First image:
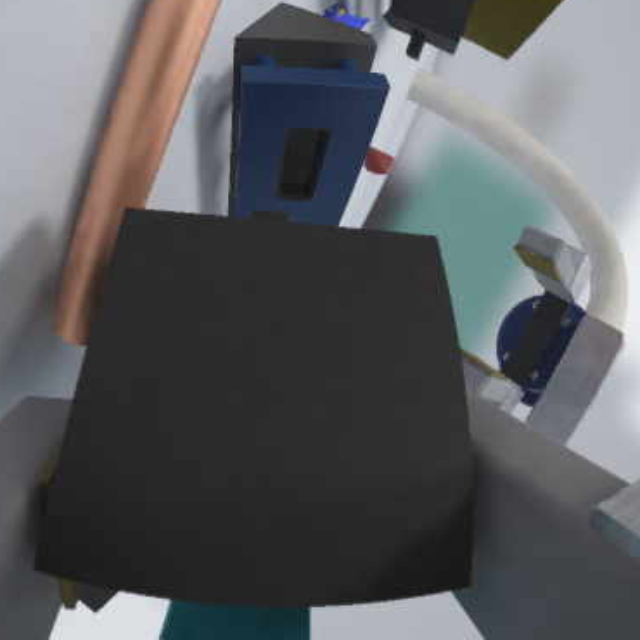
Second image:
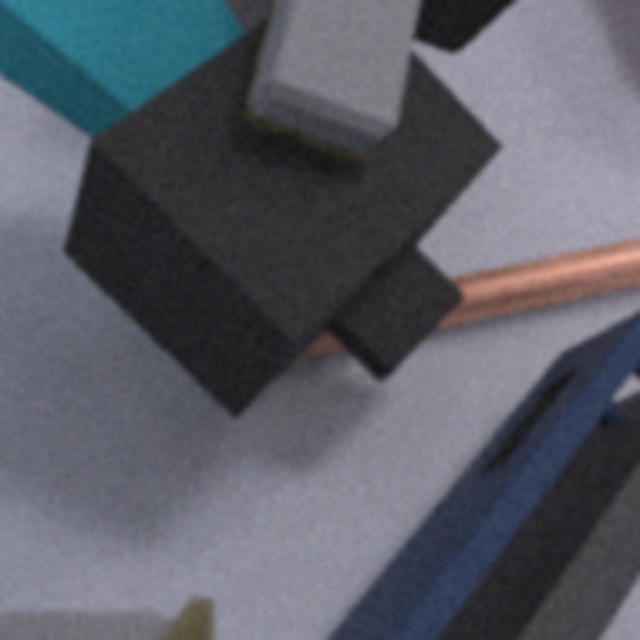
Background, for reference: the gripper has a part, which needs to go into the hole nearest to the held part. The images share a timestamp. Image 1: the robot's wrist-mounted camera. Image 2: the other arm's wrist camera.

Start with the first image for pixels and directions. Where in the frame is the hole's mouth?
(300, 167)
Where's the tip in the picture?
(264, 242)
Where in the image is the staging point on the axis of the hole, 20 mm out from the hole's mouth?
(311, 241)
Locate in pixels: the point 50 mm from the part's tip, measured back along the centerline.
(243, 513)
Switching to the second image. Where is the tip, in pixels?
(424, 339)
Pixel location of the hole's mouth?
(528, 421)
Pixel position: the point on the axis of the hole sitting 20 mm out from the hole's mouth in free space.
(448, 333)
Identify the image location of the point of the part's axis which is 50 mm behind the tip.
(230, 142)
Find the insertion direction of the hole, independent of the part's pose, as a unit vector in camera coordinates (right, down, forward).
[0.68, 0.73, -0.03]
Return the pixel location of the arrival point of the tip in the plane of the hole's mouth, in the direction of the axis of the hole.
(505, 427)
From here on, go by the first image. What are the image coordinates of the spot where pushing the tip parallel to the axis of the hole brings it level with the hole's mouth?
(258, 162)
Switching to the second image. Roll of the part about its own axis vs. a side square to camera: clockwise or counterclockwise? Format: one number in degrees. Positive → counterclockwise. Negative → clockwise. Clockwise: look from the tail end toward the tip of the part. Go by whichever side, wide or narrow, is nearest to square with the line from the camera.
28
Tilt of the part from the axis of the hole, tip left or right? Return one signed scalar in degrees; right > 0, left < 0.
2
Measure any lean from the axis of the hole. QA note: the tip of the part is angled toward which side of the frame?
Right
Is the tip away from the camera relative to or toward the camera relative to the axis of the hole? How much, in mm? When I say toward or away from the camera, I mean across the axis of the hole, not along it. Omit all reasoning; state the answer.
Away, 9 mm
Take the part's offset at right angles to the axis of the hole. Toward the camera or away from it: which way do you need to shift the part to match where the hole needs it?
Toward
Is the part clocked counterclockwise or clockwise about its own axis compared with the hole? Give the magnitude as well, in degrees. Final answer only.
Clockwise, 1°
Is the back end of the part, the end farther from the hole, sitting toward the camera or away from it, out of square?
Away from it
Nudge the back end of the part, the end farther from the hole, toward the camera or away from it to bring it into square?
Toward the camera
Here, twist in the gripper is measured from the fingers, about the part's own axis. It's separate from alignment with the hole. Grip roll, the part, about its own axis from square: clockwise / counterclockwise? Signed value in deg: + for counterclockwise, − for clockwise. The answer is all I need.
0
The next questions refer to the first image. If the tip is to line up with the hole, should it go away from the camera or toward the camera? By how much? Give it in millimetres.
Away, 4 mm
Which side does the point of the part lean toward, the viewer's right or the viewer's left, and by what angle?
The viewer's right, 4°
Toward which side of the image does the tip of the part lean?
Right
